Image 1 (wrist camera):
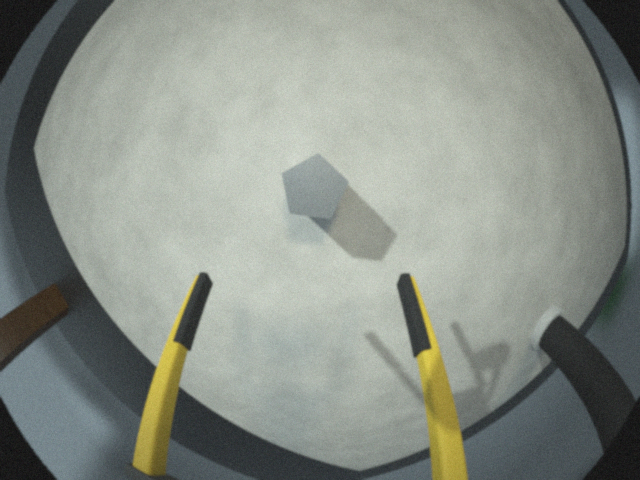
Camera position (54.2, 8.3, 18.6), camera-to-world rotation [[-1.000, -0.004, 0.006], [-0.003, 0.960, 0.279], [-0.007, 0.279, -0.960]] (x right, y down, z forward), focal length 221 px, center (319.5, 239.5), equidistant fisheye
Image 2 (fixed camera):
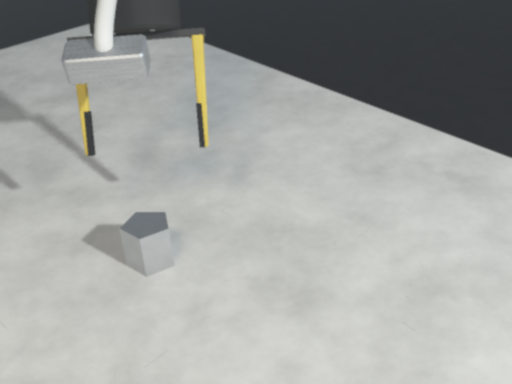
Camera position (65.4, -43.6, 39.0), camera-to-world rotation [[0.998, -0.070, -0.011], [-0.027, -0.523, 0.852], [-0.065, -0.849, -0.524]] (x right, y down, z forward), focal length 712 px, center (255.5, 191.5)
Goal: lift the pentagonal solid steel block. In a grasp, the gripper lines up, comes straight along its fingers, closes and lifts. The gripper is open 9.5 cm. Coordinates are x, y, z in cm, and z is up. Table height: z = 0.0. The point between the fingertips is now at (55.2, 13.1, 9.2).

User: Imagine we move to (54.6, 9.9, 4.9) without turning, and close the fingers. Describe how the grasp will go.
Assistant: The fingers miss it, and close on air.
